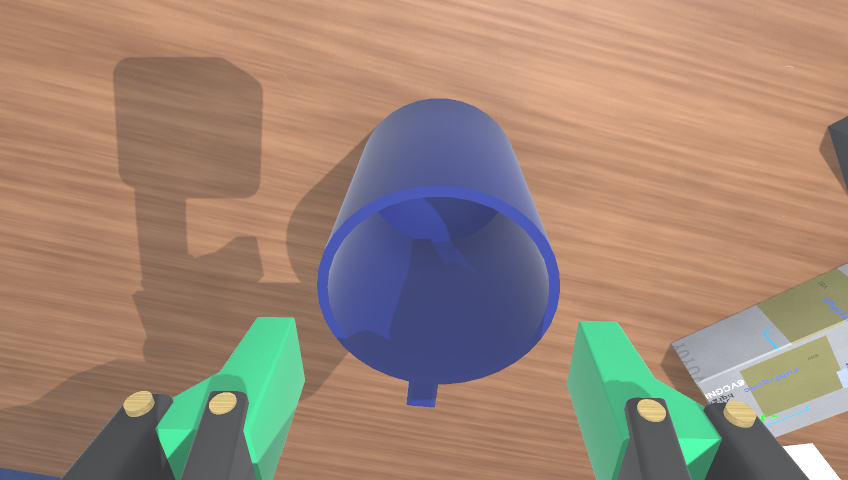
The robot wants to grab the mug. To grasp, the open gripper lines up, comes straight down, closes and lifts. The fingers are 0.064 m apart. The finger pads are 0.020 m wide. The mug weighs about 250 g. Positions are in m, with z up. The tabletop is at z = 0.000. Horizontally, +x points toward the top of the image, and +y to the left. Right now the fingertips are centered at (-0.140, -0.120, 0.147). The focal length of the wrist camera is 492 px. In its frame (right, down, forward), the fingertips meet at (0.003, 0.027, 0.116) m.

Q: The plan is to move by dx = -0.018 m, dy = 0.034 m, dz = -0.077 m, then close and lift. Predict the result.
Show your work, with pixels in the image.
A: Open fingertips: (267, 249) and (429, 250)
Their height above the table: 0.070 m
Way in: clear.
The fingers overlap it by 0.034 m from their tips.
Width at the pads: 0.006 m
Once gripped, the pads press on it about 10° from head-on.
Weight: about 250 g
Center of mass: (436, 229), 0.037 m horizontally from the middle of where it's gripped
The pads can hold that.
Answer: It's held firmly, and lifts cleanly.

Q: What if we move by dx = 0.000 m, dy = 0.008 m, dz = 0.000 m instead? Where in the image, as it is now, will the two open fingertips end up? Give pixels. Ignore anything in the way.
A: (264, 350) and (535, 354)

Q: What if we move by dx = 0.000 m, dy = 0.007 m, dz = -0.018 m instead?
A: (289, 305) and (529, 307)
